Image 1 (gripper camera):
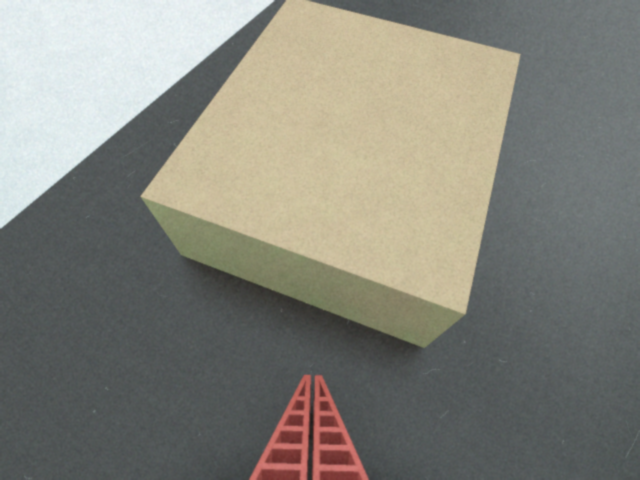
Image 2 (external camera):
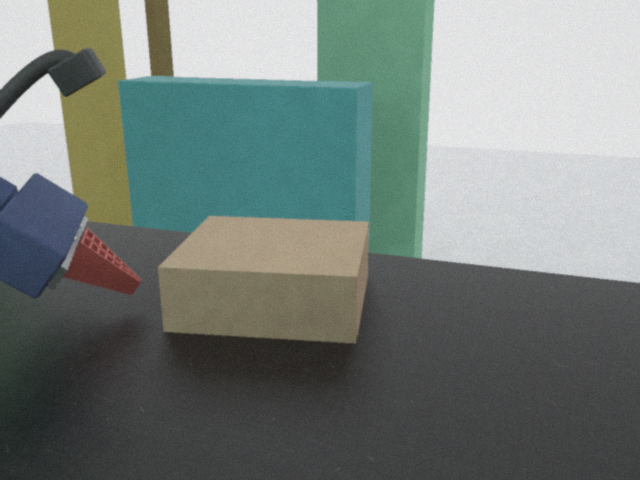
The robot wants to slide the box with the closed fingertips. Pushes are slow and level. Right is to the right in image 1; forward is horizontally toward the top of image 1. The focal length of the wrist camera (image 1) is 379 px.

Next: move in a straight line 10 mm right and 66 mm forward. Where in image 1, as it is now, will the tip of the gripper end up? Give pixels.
(333, 250)

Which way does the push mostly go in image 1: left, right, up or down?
up

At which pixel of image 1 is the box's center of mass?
(350, 154)

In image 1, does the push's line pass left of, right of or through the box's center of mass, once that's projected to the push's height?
Through it

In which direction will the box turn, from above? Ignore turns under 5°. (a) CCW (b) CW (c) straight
c

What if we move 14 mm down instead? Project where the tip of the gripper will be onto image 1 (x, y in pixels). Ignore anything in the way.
(312, 392)

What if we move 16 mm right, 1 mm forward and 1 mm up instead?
(349, 385)
